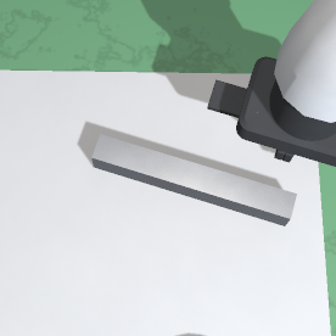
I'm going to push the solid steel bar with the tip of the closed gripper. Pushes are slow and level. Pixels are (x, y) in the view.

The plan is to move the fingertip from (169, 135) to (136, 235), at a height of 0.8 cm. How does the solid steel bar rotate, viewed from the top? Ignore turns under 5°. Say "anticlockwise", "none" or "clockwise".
anticlockwise
